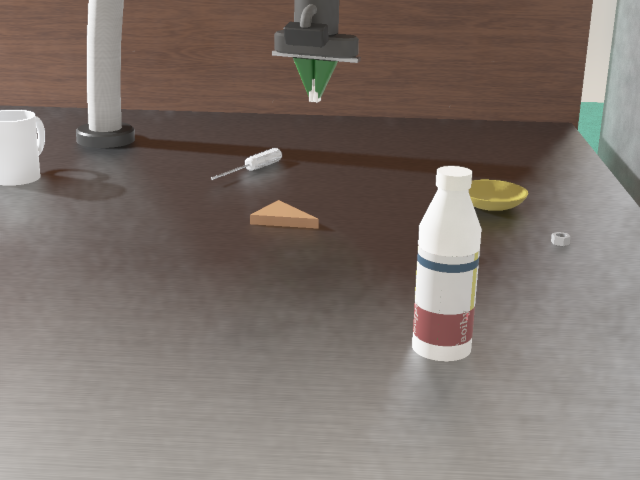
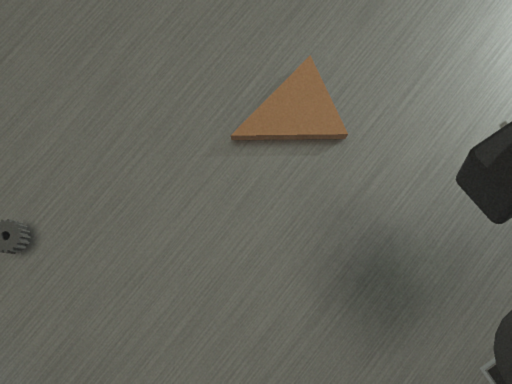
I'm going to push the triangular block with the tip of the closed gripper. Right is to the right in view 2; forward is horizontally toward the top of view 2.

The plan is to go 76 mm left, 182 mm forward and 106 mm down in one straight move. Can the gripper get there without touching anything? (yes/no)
yes
